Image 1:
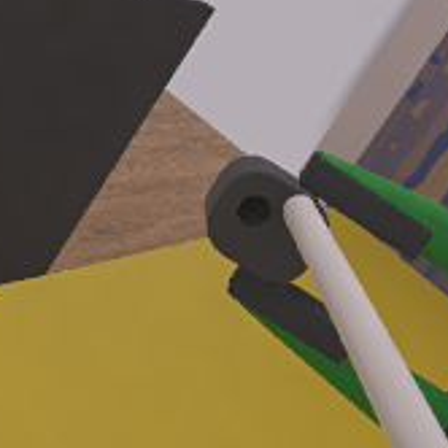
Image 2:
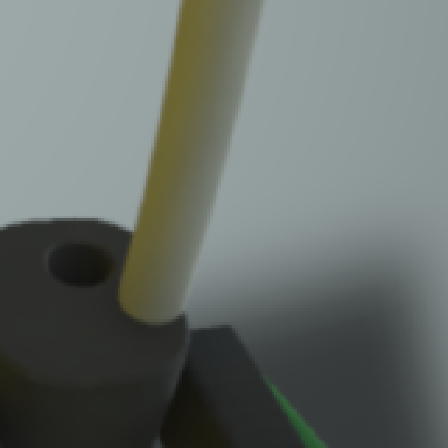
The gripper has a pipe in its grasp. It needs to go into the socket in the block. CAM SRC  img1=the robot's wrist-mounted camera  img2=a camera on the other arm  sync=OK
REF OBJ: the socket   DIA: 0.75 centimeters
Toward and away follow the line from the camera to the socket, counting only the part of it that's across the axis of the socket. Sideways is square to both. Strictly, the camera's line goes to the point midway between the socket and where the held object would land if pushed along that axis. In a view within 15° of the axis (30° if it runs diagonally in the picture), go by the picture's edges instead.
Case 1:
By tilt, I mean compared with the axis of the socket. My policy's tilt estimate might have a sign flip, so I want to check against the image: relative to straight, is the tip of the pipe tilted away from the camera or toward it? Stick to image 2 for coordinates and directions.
The tip is tilted away from the camera.

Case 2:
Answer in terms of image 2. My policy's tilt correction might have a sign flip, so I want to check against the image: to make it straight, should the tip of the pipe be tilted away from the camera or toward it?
The tip should be tilted toward the camera.

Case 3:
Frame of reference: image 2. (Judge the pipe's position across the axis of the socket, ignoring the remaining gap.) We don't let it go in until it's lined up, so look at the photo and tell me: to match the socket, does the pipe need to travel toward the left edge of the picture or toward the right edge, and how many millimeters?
Toward the left edge, 8.6 mm

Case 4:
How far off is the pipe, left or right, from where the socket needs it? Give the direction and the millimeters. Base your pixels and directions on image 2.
8.6 mm right

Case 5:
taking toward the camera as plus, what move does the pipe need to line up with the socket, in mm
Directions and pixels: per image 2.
-4.7 mm

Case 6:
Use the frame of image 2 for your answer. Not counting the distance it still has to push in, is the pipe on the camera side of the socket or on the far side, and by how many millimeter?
On the camera side, 4.7 mm.
